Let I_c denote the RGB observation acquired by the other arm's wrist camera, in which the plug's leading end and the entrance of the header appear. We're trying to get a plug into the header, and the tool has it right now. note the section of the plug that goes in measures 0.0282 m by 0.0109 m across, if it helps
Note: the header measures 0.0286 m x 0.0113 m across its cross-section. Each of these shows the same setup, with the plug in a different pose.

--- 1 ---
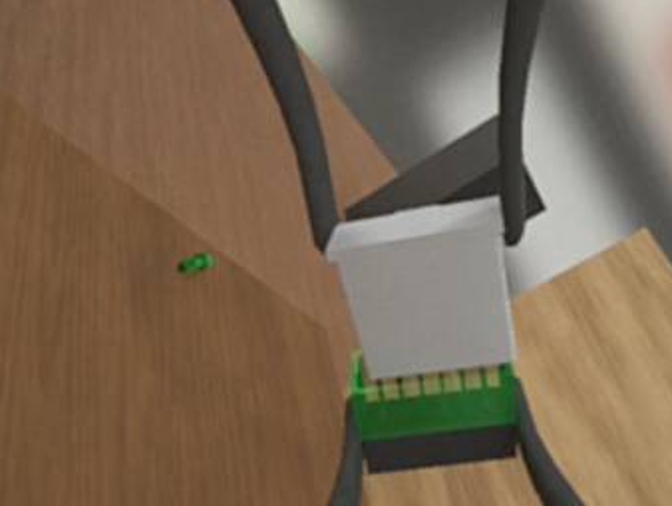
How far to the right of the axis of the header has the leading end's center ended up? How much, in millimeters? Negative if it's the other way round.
3
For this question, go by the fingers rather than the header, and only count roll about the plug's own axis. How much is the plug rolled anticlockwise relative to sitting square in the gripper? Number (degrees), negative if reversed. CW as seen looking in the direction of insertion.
8.7

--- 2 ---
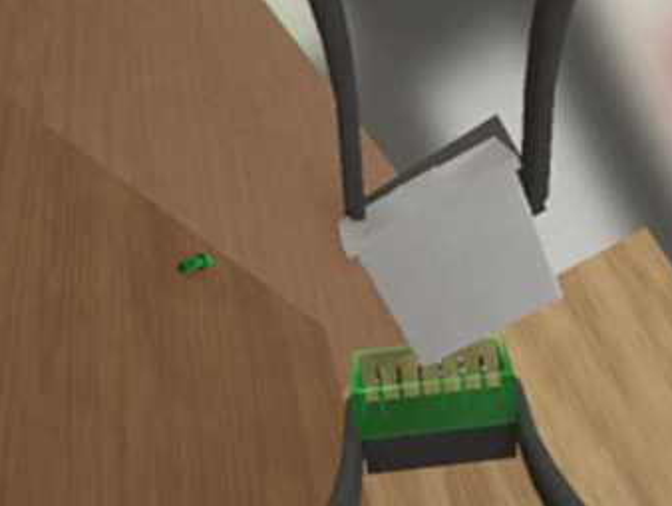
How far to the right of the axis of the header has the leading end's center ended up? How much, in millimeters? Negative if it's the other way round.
11
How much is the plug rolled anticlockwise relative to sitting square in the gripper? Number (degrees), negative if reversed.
5.0

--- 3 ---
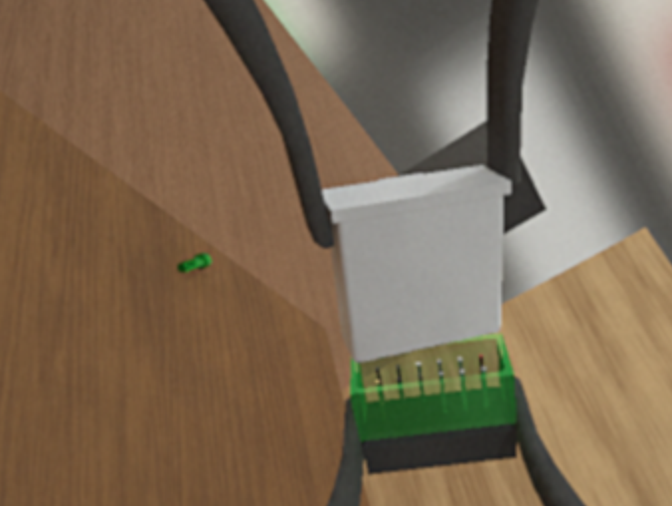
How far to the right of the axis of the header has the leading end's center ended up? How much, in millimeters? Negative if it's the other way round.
-1
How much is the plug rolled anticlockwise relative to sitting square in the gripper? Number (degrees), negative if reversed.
0.6

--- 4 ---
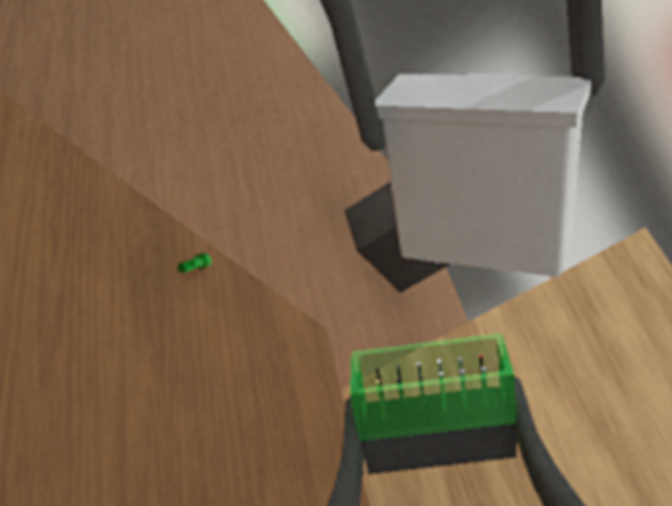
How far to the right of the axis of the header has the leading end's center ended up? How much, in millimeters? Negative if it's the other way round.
12
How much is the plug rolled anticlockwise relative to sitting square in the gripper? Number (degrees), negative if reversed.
-25.6

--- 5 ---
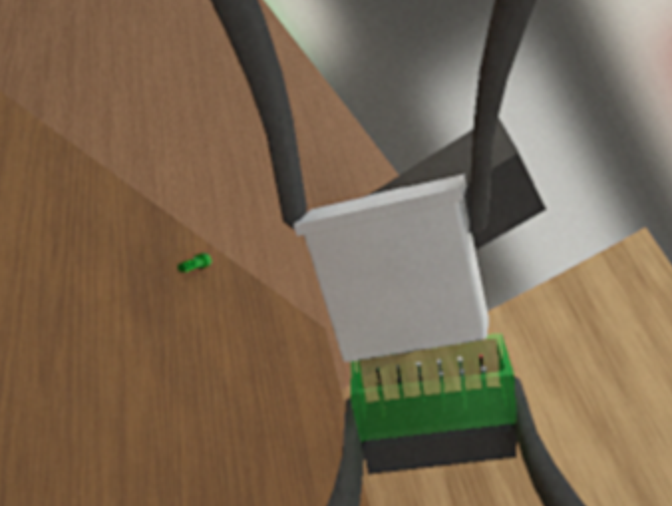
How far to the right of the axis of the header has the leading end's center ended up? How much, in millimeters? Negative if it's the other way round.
-2
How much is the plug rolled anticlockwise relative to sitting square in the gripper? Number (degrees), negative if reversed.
-2.3

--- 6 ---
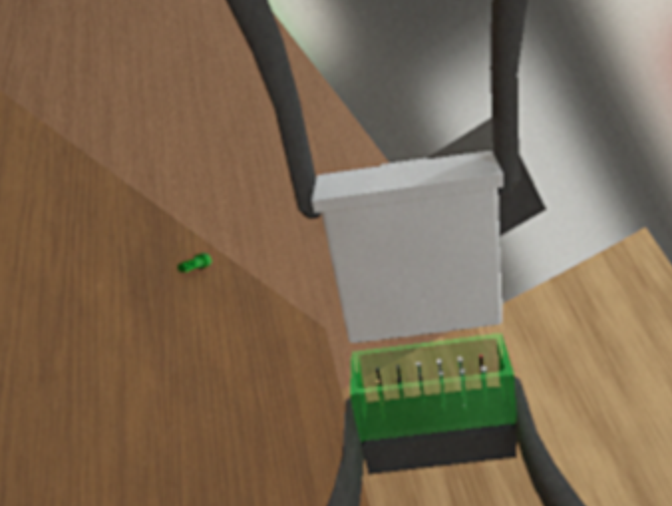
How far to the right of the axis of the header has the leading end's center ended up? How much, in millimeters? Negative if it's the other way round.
0
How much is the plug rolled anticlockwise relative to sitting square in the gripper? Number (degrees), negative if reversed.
0.0

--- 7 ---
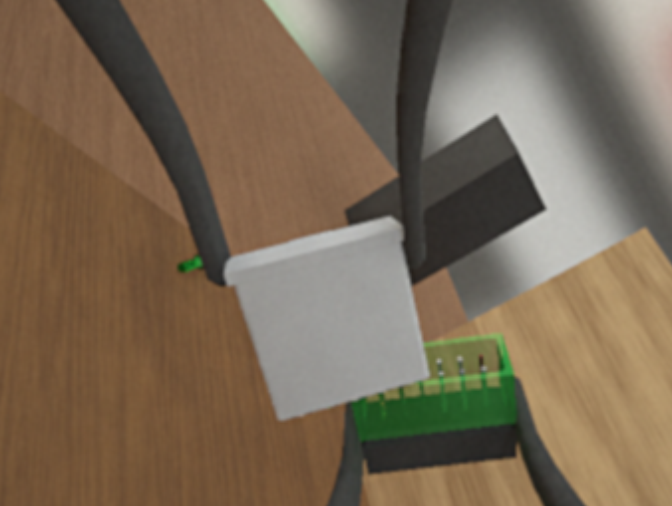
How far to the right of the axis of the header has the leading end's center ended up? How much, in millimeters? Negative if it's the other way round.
-15
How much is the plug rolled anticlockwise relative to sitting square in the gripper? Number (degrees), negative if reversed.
11.4

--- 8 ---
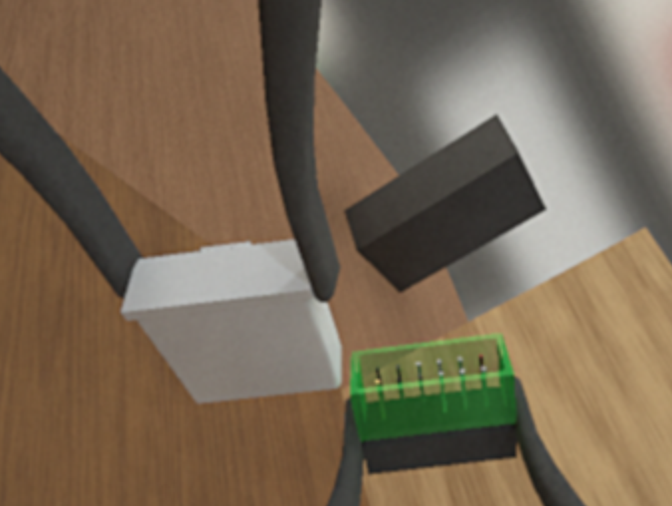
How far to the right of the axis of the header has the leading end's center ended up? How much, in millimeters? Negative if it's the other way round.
-31
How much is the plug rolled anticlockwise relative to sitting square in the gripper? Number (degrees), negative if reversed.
9.8
